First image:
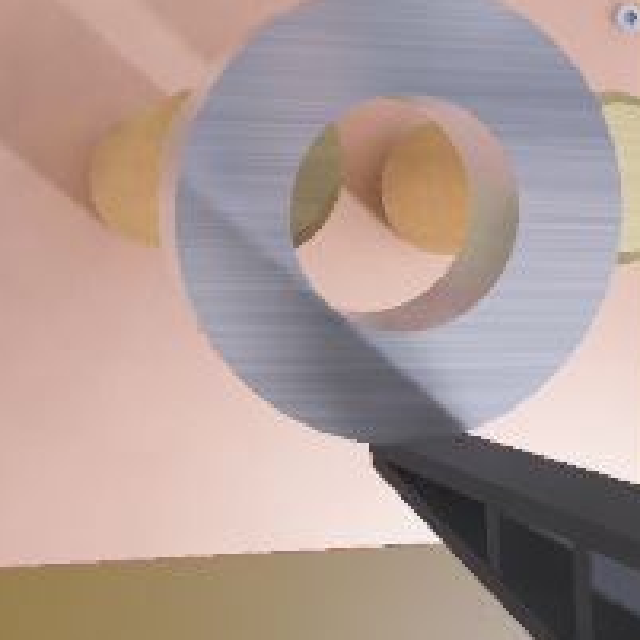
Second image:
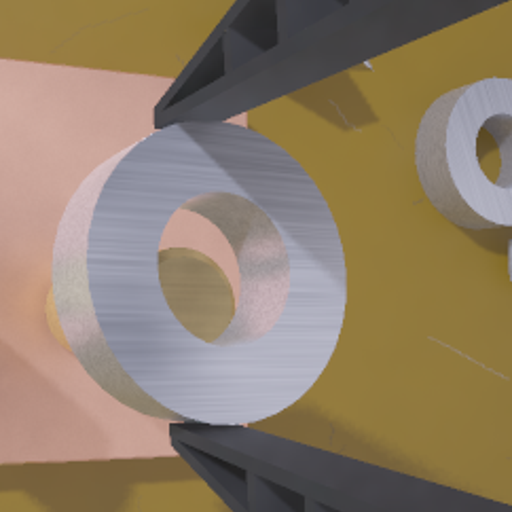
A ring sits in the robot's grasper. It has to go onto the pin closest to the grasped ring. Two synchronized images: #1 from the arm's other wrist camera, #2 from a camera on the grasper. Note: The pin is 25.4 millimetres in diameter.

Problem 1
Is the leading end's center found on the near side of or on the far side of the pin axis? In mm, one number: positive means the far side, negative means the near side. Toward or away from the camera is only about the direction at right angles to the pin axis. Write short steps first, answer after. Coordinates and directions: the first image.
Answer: The first image: leading end at (367, 204), pin at (259, 163)
The second image: leading end at (180, 278), pin at (185, 308)
Let g be the gap along the axis, d the offset away from the first image's camera, and s the offset downward in the first image
s ≈ 6.2 mm
In the first image it looks 12.2 mm out along the axis: 0.3 g + 0.95 d - 0.06 s = 12.2
In the second image it looks -0.7 mm out along the axis: 0.43 g - 0.9 d - 0.09 s = -0.7
Solving: g = 16.5 mm, d = 8.0 mm
Answer: +8.0
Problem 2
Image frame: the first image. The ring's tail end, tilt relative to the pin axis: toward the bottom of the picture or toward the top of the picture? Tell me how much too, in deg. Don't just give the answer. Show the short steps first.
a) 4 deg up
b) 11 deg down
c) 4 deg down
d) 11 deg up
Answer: Leading end at (367, 204)
10 mm back along its center line: (393, 210)
If it were straight, that would be at (401, 202)
The difference has a component of 6.4 px toward the bottom of the picture
At about 8.92 px/mm, that's 6.4 / 8.92 = 0.7 mm
Its tail end leans asin(0.7 / 10) = 4° that way, so its leading end points toward the top of the picture
Answer: c
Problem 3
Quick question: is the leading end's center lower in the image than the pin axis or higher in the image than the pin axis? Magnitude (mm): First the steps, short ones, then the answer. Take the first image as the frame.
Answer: Leading end at (367, 204), pin at (259, 163)
Gap along the axis ≈ 16.3 mm
Pushed straight on, it lands at (320, 205)
Its miss has a component of 47.3 px toward the bottom of the picture
Scale that way ≈ 7.59 px/mm
Offset = 47.3 / 7.59 = 6.2 mm
Answer: 6.2 mm lower
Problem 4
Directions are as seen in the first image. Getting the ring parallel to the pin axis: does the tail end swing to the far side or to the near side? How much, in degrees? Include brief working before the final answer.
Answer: If it were straight, the ring would be seen about 22° from end-on
It's seen about 17° from end-on
Its tail end leans 22 - 17 = 5° to the near side, so its leading end points to the far side
Answer: 5 deg to the far side
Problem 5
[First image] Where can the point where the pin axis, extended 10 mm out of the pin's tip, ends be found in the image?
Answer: (283, 159)
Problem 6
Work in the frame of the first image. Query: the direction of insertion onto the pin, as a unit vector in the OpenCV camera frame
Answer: [-0.29, 0.04, 0.96]
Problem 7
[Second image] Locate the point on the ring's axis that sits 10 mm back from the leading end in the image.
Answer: (210, 271)
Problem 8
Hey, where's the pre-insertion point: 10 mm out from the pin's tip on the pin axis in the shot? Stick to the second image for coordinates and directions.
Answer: (207, 308)
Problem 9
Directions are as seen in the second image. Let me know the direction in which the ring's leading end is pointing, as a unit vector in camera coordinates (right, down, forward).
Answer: [-0.41, 0.15, 0.90]
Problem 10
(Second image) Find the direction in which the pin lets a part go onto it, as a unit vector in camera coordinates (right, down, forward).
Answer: [-0.32, 0.07, 0.94]
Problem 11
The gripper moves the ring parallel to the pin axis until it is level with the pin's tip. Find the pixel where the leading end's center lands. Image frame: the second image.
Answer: (145, 281)
